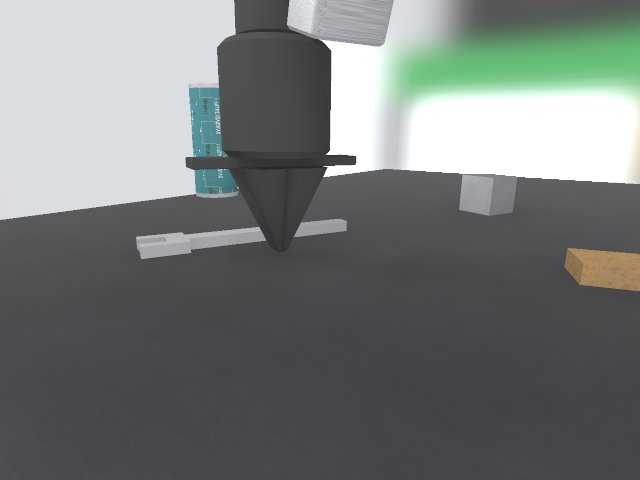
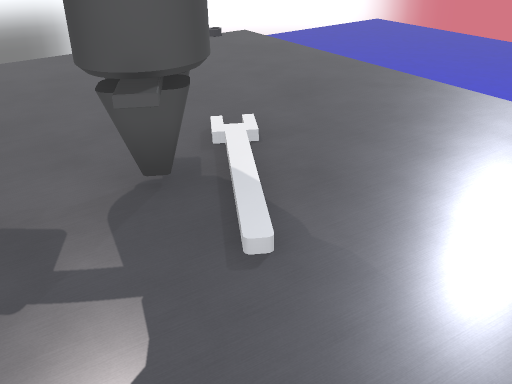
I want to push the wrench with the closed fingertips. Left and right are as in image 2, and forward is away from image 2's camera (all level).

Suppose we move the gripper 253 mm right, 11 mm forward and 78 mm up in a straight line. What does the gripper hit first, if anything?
The can
